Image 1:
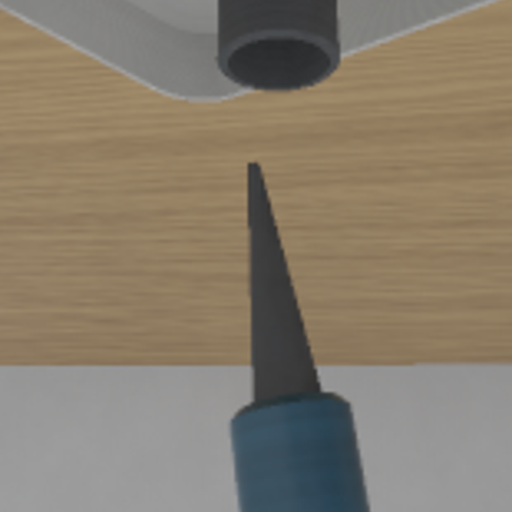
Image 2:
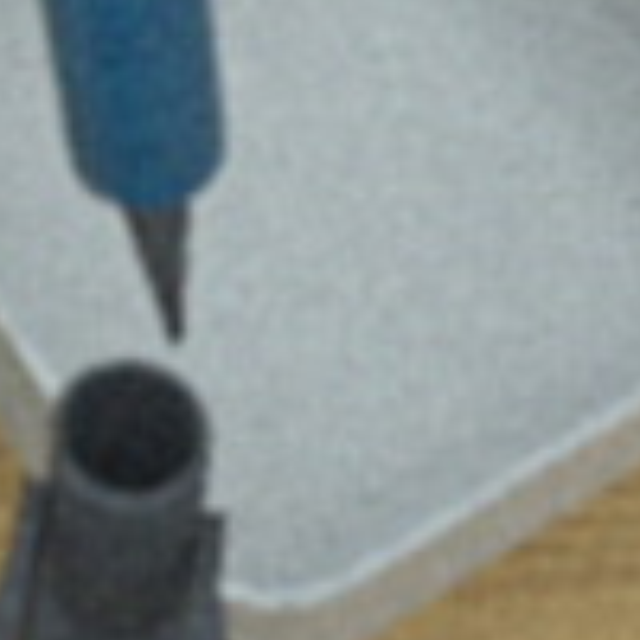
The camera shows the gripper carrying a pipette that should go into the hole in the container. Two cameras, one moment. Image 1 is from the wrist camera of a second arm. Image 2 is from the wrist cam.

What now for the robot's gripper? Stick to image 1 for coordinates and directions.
Tilt the pipette's back end 7.4 degrees left, pivoting on its leading end. Shift the pipette 3.5 mm right and 3.3 mm towards the camera. Then push it straight in.
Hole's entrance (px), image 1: (278, 64)
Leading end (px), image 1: (253, 164)
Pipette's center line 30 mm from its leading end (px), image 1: (292, 430)
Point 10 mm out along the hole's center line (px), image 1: (280, 136)
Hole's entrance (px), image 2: (130, 430)
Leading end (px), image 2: (175, 337)
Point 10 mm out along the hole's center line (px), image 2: (133, 376)
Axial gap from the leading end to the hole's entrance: 12.1 mm
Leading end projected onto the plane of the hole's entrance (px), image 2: (169, 404)
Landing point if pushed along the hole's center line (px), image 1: (252, 76)
